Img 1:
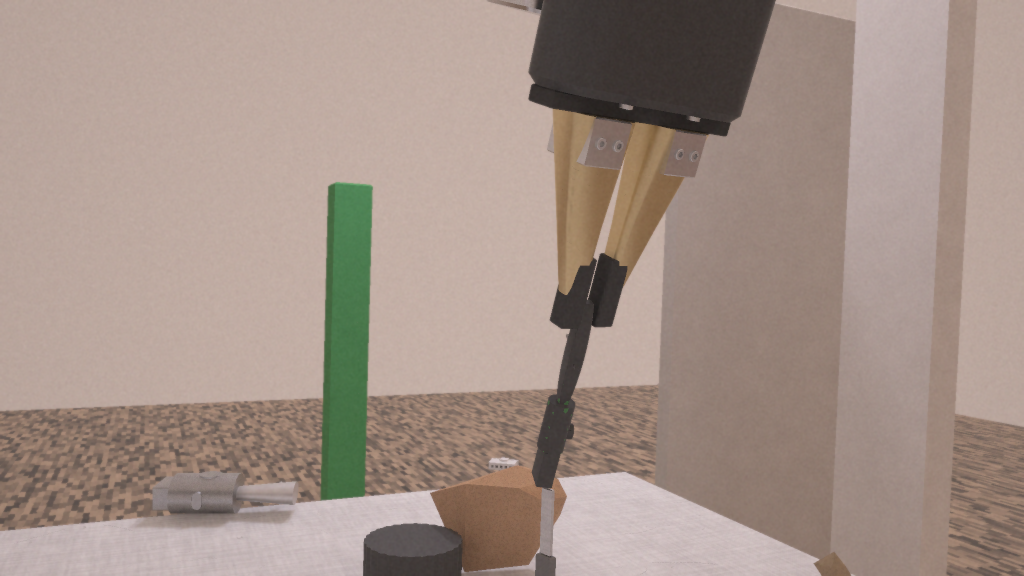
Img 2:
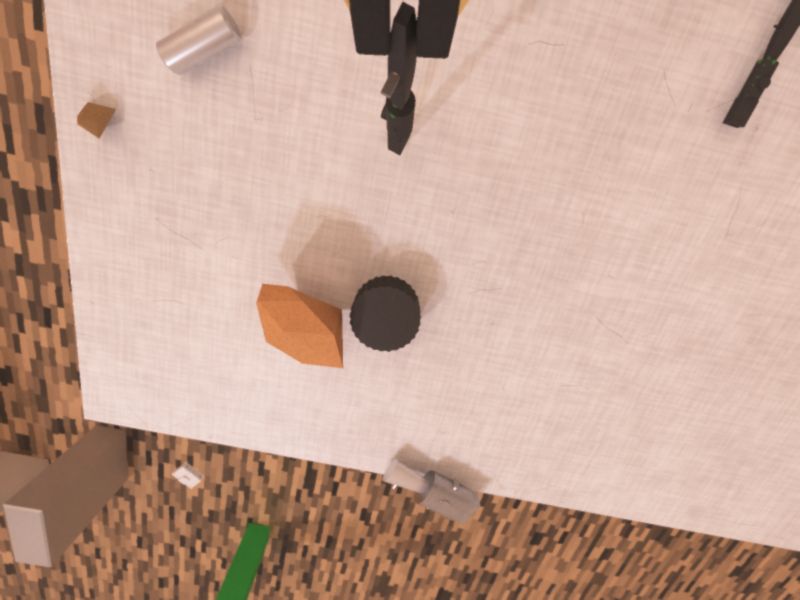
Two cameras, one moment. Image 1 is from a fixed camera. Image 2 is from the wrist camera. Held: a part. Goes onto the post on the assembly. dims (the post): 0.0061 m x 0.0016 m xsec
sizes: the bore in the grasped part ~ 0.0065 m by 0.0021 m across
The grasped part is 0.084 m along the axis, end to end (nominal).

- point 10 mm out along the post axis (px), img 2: (397, 132)
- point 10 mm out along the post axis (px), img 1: (549, 465)
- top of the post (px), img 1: (548, 488)
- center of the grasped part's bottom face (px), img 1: (541, 480)
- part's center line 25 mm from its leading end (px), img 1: (554, 430)
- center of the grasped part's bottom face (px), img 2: (399, 142)
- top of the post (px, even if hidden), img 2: (398, 133)
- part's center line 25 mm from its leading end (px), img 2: (400, 118)
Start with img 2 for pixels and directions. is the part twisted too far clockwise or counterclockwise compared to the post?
clockwise
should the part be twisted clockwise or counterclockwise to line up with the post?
counterclockwise
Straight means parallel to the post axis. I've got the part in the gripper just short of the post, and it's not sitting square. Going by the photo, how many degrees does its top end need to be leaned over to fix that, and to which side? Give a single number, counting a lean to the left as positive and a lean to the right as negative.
2°
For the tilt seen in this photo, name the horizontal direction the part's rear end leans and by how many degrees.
Right, 2°
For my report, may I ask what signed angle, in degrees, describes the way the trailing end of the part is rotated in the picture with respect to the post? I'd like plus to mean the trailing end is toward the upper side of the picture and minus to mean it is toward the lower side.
+19°
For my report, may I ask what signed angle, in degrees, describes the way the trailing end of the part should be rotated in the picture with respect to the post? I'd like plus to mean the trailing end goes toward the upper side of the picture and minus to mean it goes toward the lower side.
-19°
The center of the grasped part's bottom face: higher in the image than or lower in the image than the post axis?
lower
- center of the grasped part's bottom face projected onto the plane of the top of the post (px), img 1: (541, 486)
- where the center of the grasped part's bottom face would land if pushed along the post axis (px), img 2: (399, 142)
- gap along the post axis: 0.26 cm
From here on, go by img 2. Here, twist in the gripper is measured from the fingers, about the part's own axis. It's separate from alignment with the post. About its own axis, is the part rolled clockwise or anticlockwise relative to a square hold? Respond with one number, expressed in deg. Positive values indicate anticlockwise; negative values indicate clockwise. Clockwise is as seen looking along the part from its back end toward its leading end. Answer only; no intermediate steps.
-25
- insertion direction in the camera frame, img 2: [0.01, -0.35, 0.94]
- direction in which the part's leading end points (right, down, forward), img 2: [-0.02, -0.02, 1.00]
